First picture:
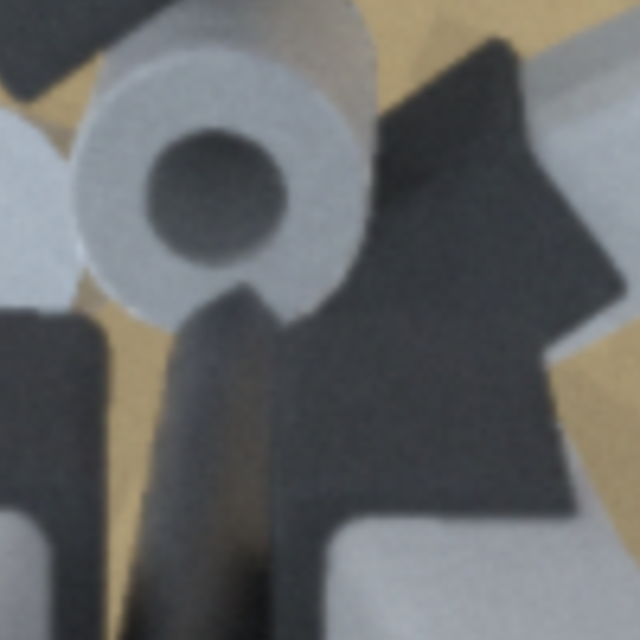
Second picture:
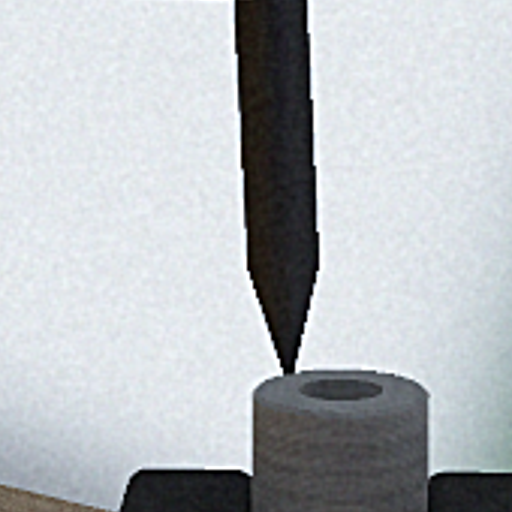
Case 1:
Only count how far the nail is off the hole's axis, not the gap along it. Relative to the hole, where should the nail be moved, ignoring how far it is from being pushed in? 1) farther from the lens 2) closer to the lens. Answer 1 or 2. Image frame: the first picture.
2
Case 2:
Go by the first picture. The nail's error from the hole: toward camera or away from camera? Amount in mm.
Away from camera, 4 mm.
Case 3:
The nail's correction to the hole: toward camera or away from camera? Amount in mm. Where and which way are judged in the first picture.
Toward camera, 4 mm.
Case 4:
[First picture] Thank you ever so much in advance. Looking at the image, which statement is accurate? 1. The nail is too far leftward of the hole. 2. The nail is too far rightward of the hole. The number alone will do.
2
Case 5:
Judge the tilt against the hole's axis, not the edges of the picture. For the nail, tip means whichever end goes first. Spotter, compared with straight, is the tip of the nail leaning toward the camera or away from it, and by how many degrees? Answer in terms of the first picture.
Toward the camera, 4°
